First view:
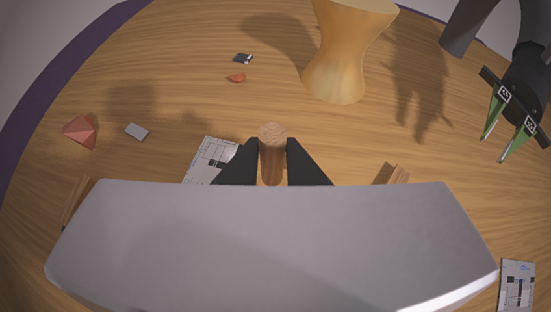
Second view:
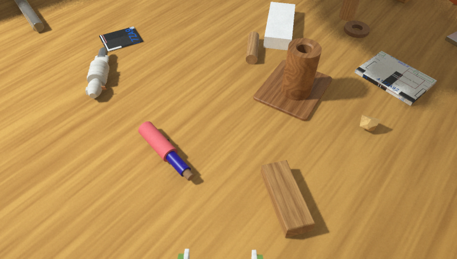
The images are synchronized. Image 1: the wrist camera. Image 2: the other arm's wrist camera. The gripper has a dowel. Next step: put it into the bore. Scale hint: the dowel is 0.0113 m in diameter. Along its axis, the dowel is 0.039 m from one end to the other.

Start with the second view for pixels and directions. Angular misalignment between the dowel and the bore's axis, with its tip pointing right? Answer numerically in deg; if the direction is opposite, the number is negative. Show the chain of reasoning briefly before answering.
Tip at (346, 16)
10 mm back along its center line: (350, 4)
If it were straight, that would be at (350, 4)
The difference has a component of 0.0 px right
At about 1.46 px/mm, that's 0.0 / 1.46 = 0.0 mm
Its tail end leans asin(0.0 / 10) = 0° that way
So: 0
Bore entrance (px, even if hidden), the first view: (292, 228)
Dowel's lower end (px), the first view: (272, 176)
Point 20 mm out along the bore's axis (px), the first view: (295, 220)
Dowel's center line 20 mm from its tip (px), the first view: (272, 157)
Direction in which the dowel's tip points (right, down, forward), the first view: [-0.03, 0.52, 0.85]
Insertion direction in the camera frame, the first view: [-0.03, 0.52, 0.85]
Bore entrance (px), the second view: (305, 47)
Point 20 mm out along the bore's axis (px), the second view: (309, 25)
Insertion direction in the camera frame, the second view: [-0.01, 0.65, 0.76]
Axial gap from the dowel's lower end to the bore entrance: 28.5 mm
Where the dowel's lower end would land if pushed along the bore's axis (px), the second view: (337, 49)
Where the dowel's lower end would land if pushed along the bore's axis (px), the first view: (271, 195)

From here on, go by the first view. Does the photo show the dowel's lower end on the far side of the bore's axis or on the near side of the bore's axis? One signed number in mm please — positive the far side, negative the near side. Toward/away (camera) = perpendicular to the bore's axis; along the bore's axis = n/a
+19.7
